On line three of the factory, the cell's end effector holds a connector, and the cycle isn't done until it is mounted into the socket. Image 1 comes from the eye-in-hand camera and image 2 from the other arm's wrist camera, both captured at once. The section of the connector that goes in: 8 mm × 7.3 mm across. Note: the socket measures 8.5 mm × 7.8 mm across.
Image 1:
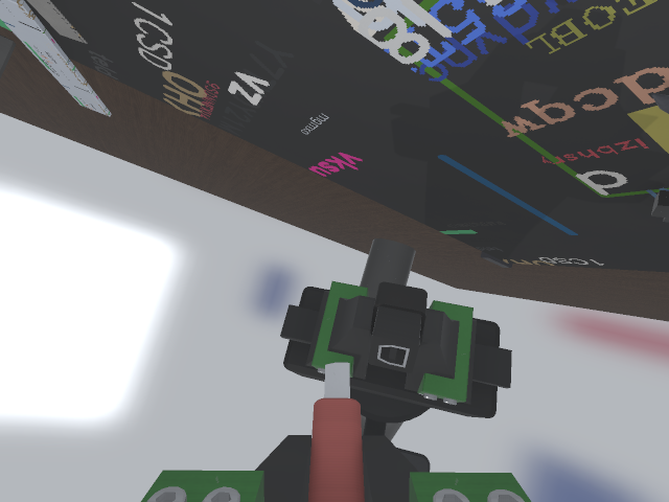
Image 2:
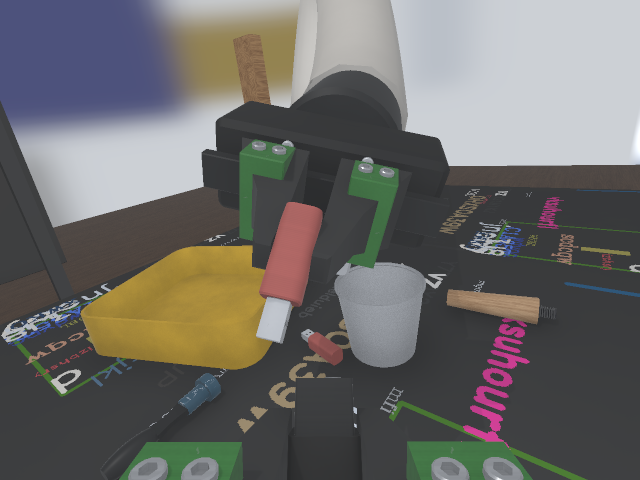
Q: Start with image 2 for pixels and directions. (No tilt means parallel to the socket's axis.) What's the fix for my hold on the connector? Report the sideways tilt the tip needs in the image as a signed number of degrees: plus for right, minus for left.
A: 13°
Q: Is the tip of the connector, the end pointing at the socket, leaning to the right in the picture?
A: No
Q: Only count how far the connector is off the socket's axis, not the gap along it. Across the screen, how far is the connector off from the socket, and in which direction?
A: 16.0 mm to the left
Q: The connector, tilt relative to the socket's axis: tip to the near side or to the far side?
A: Far side
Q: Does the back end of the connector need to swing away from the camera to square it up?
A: Yes
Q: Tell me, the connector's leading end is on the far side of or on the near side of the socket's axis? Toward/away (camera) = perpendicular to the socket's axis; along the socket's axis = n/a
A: Far side
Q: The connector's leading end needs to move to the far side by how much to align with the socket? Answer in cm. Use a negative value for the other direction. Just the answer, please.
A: -0.23
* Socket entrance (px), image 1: (392, 355)
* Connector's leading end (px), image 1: (337, 369)
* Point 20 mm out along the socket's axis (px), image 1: (384, 413)
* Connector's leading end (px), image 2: (269, 340)
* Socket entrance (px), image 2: (324, 378)
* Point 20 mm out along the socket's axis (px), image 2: (323, 306)
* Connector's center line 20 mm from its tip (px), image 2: (287, 275)
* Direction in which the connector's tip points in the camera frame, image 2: [-0.23, 0.92, -0.33]
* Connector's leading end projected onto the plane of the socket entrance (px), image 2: (267, 378)
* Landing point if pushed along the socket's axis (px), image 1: (344, 342)
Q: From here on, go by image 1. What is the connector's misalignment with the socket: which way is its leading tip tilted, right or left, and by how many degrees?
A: Left, 14 degrees
